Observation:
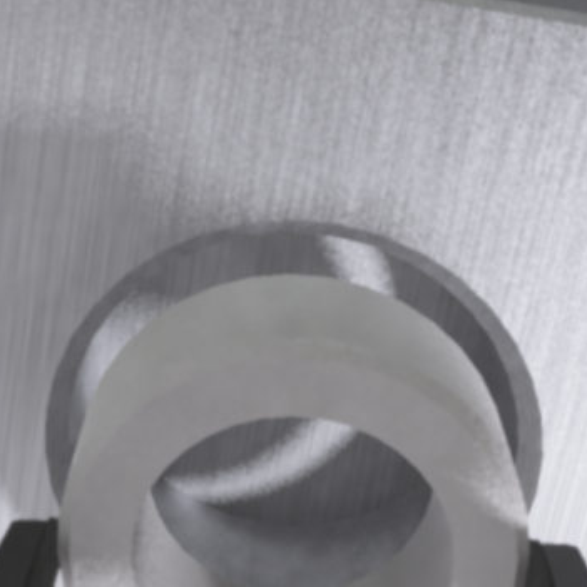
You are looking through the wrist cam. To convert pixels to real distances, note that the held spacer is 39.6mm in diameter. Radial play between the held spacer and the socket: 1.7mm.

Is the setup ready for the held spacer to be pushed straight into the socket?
Yes. It's lined up and straight, so guide it straight in.
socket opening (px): [291, 452]
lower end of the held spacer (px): [290, 471]
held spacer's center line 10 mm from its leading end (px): [291, 531]
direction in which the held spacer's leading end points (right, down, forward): [0.04, -0.32, 0.95]
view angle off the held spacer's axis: 30°
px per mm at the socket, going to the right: 10.6
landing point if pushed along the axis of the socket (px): [290, 458]
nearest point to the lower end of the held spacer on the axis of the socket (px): [290, 464]
